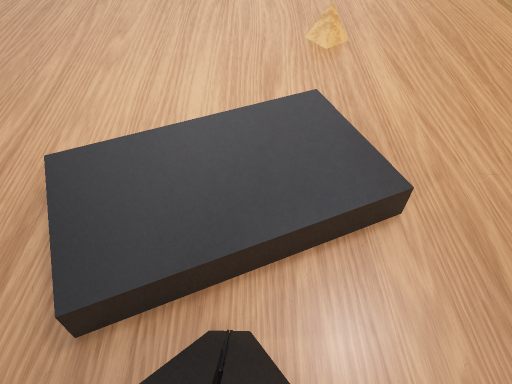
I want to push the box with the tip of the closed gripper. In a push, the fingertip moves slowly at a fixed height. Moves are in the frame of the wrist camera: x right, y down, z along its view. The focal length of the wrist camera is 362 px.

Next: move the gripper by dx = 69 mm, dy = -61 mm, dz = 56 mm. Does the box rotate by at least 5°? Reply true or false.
true
